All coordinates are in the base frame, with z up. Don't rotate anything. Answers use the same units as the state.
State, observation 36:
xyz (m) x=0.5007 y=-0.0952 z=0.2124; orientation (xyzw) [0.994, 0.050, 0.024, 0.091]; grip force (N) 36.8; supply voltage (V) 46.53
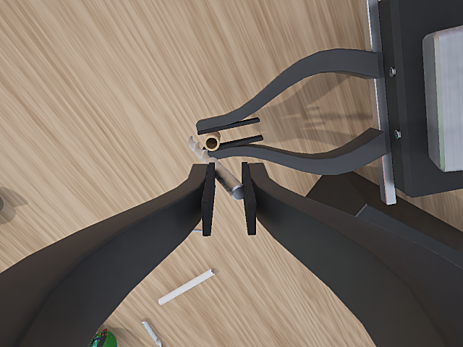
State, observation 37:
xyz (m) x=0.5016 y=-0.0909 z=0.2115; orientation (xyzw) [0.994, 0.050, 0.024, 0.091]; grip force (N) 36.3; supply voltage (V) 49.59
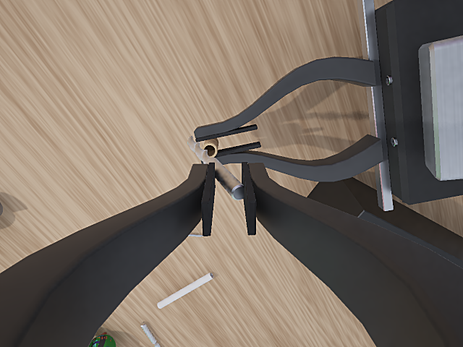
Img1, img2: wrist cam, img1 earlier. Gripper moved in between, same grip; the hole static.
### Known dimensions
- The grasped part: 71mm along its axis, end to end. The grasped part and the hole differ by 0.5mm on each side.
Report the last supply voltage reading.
49.59 V

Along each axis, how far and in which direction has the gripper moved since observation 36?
x=0.0009 y=0.0043 z=-0.0009

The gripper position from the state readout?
x=0.5016 y=-0.0909 z=0.2115
